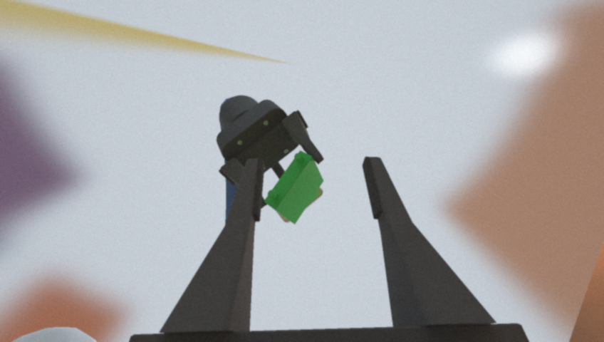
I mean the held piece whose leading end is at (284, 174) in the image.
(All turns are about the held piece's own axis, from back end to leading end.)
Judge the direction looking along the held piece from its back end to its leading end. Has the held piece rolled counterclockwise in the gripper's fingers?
No

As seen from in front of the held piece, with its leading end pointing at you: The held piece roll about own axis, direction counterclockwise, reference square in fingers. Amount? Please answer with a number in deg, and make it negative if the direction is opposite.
19

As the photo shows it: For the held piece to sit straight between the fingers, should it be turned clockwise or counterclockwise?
Clockwise

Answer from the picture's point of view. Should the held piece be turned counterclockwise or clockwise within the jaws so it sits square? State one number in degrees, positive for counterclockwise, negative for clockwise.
-19
